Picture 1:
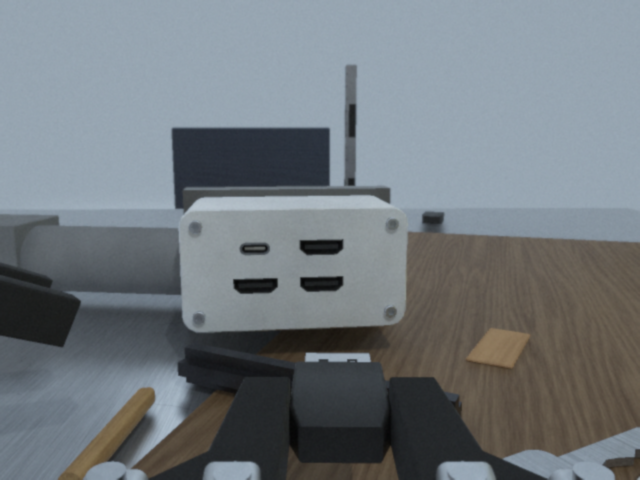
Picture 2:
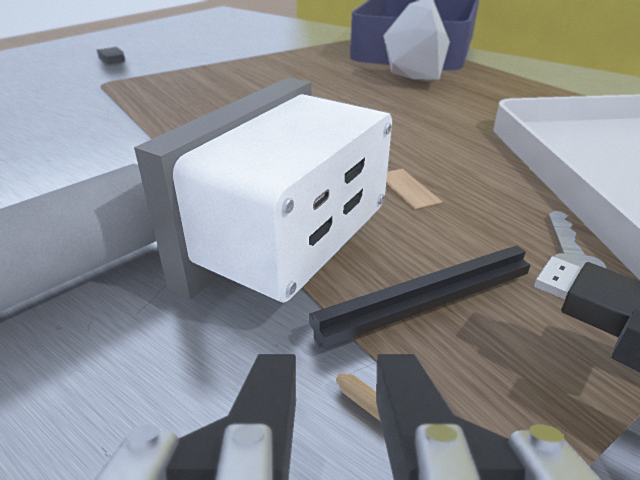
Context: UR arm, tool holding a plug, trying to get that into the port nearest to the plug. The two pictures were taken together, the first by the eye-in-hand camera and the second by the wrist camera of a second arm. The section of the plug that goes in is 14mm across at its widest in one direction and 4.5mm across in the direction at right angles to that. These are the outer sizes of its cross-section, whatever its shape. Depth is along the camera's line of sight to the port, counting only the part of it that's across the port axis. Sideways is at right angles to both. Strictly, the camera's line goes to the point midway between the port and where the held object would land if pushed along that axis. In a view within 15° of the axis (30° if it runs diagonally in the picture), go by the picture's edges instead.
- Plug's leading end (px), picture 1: [337, 362]
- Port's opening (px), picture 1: [321, 284]
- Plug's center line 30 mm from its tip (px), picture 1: [340, 431]
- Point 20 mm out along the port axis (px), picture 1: [329, 300]
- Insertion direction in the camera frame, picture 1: [-0.11, -0.18, 0.98]
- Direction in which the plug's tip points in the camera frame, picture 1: [0.01, -0.18, 0.98]
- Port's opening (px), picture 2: [353, 202]
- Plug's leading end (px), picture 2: [542, 272]
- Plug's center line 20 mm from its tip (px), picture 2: [614, 302]
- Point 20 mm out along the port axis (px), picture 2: [403, 218]
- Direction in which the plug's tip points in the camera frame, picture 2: [-0.78, -0.38, 0.50]
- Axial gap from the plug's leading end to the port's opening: 66.7 mm
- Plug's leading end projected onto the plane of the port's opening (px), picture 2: [347, 209]
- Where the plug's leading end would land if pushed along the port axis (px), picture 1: [309, 286]
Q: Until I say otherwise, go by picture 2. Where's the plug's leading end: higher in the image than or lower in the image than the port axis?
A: Lower
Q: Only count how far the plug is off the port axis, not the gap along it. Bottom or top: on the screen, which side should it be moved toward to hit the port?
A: top
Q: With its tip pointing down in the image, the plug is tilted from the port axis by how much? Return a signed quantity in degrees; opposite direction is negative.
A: -4
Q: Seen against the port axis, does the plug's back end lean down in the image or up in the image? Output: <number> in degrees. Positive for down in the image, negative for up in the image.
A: 4
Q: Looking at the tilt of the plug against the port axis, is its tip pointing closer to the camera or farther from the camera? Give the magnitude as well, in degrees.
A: Farther, 6 degrees
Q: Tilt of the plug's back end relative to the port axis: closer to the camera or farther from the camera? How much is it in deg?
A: Closer, 6 degrees
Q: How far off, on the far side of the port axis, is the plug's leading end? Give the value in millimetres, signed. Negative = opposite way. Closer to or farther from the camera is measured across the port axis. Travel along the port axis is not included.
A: -3.1
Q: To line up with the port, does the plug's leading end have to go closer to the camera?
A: No
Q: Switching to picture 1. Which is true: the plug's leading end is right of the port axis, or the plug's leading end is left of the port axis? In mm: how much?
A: Left, 4.1 mm
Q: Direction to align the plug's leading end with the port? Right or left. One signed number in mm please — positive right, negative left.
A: 4.1
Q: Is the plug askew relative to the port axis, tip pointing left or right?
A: Right
